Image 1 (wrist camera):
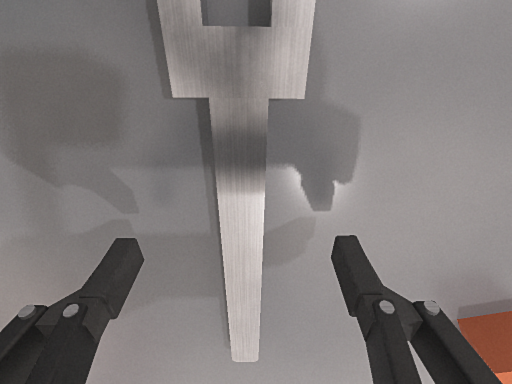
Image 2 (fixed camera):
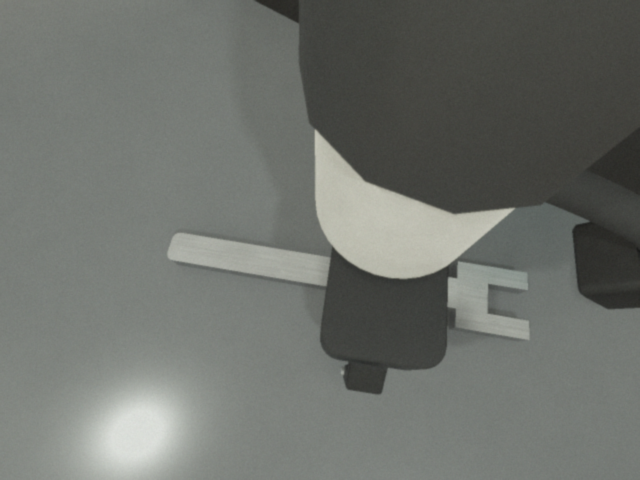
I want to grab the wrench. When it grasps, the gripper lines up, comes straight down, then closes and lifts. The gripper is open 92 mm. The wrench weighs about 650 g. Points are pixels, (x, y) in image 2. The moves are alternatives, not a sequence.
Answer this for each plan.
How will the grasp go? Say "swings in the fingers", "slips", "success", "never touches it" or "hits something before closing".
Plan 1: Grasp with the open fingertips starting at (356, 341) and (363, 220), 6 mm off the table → success
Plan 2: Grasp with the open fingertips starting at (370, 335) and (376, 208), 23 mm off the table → never touches it
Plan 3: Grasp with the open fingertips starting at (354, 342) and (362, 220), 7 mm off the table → success
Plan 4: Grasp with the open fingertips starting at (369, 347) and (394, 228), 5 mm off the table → success
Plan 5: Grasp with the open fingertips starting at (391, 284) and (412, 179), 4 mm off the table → hits something before closing
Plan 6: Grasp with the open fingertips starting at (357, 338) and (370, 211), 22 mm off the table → never touches it
